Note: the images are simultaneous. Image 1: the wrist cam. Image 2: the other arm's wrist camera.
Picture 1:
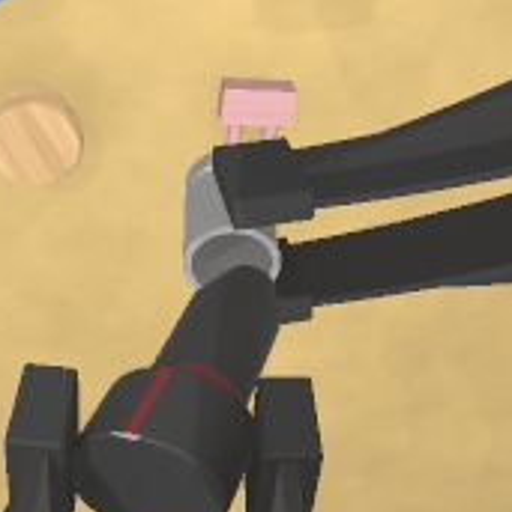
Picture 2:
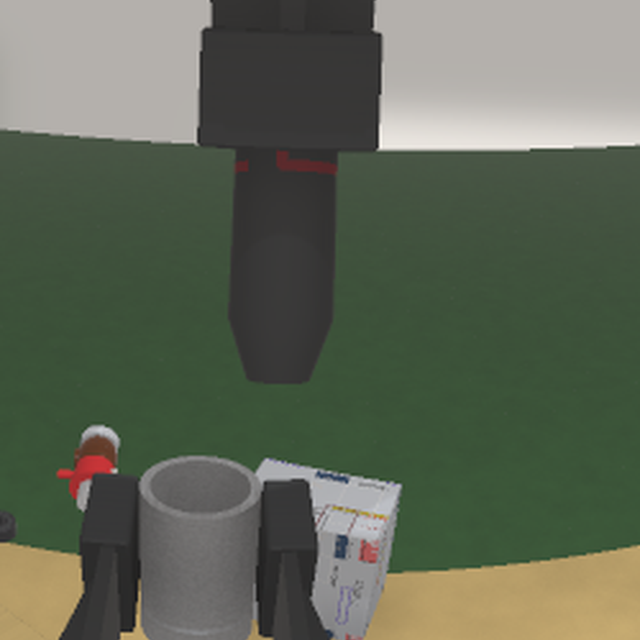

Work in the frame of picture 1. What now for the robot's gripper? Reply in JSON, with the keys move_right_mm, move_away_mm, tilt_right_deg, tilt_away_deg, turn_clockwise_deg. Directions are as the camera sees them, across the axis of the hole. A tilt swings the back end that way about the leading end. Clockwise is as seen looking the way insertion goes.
{"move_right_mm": -2.9, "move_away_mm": 11.0, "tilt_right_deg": 17, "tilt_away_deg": 1, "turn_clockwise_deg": 0}
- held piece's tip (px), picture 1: [248, 286]
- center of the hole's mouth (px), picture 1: [231, 264]
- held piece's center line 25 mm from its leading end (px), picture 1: [206, 372]
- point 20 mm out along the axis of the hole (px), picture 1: [234, 324]
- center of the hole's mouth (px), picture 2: [200, 485]
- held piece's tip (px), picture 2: [277, 379]
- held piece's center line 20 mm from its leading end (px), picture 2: [283, 252]
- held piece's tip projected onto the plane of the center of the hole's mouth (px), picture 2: [270, 495]
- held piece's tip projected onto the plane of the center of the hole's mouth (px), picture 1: [243, 220]
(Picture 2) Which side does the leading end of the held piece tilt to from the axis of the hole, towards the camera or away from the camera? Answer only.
towards
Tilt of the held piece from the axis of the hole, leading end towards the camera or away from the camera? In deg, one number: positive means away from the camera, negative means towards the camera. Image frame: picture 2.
-17
